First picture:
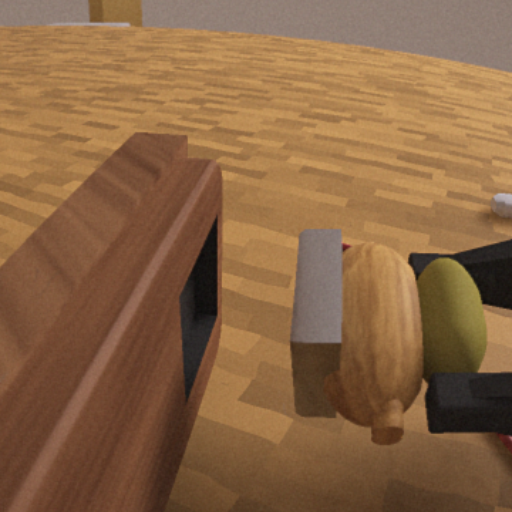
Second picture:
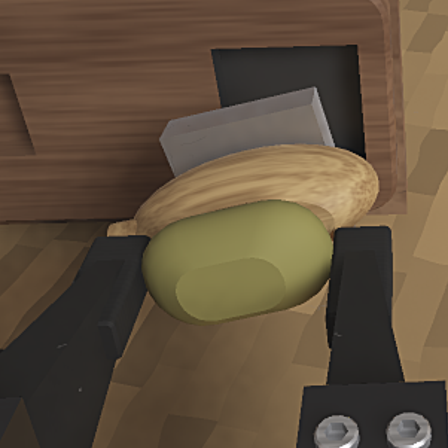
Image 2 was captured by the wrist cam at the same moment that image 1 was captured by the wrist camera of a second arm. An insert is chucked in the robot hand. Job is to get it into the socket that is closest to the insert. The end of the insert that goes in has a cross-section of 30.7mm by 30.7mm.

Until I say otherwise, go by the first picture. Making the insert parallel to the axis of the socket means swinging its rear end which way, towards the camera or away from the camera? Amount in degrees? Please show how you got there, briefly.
Leading end at (298, 325)
30 mm back along its center line: (430, 325)
If it were straight, that would be at (427, 339)
The difference has a component of 2.1 px towards the camera
At about 1.08 px/mm, that's 2.1 / 1.08 = 1.9 mm
Its rear end leans asin(1.9 / 30) = 4° that way, so its leading end points away from the camera
So: 4 degrees away

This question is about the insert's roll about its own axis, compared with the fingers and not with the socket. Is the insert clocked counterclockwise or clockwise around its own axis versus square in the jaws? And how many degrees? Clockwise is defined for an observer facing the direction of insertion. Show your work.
Across its leading end, its midline runs from (292, 380) to (301, 277)
Square in the fingers, that would run from (292, 372) to (302, 286)
So it's rolled about 12° counterclockwise
So: 12 degrees counterclockwise

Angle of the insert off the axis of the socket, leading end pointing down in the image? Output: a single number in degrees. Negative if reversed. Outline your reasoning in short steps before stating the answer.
Leading end at (298, 325)
30 mm back along its center line: (430, 325)
If it were straight, that would be at (427, 339)
The difference has a component of 13.9 px up in the image
At about 4.45 px/mm, that's 13.9 / 4.45 = 3.1 mm
Its rear end leans asin(3.1 / 30) = 6° that way, so its leading end points down in the image
So: 6

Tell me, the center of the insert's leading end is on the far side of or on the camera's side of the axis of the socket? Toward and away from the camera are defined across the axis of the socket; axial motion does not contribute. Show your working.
The first picture: leading end at (298, 325), socket at (201, 308)
The second picture: leading end at (266, 164), socket at (291, 108)
Let g be the gap along the axis, d the offset away from the first picture's camera, and s the offset downward in the first picture
s ≈ 0.8 mm
In the first picture it looks 21.9 mm out along the axis: 0.98 g + 0.2 d = 21.9
In the second picture it looks -2.5 mm across the axis (right is positive): 0.91 d - 0.42 s = -2.5
Solving: g = 22.8 mm, d = -2.4 mm
So: camera's side

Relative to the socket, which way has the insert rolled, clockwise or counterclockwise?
counterclockwise
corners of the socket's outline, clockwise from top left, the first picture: (217, 213), (217, 316), (185, 405), (179, 296)
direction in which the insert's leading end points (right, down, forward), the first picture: [-0.97, 0.01, 0.25]
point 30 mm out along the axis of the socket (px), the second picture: (273, 189)
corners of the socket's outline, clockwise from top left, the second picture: (210, 48), (357, 44), (366, 163), (231, 166)
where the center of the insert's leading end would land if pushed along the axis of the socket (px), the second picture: (281, 105)
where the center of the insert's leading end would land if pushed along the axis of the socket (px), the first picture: (199, 311)
